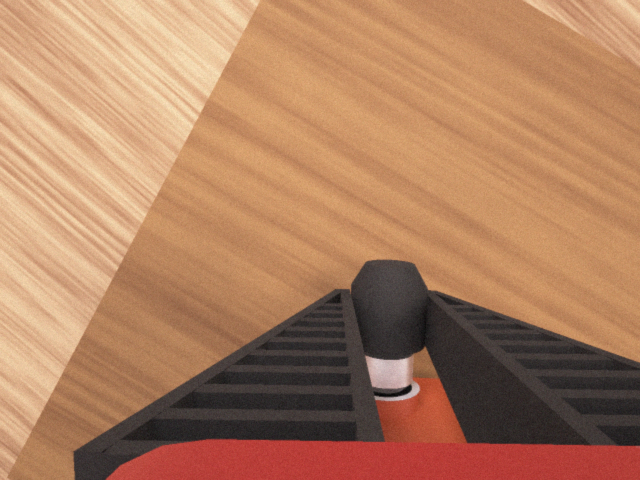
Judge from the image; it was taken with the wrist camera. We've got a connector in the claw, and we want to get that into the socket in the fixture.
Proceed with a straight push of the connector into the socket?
Yes. It's lined up and straight, so push it straight in.
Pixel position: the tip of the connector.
(384, 385)
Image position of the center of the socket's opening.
(384, 386)
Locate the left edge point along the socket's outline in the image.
(357, 384)
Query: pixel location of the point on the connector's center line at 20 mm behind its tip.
(387, 324)
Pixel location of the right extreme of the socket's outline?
(412, 387)
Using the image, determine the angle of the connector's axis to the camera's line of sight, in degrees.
67.7
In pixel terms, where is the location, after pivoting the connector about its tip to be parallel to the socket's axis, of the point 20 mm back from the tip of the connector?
(386, 324)
